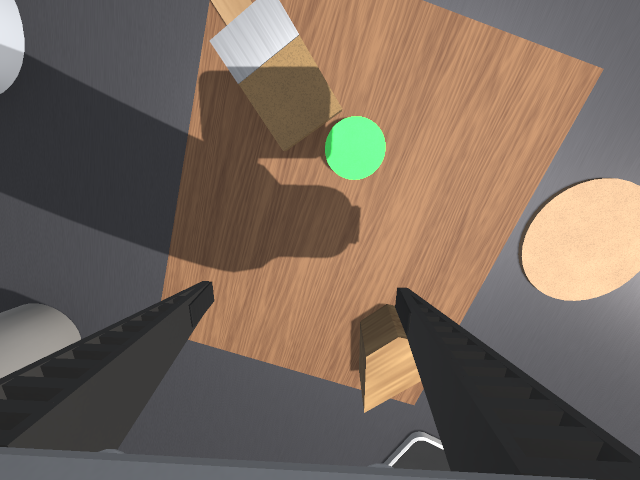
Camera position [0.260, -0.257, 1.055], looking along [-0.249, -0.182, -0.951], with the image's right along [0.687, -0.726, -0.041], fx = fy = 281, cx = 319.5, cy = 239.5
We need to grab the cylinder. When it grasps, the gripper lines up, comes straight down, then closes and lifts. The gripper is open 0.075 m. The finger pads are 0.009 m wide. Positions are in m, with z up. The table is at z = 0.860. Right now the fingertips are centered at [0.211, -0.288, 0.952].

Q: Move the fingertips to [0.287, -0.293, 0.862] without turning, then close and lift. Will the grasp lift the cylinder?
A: No.
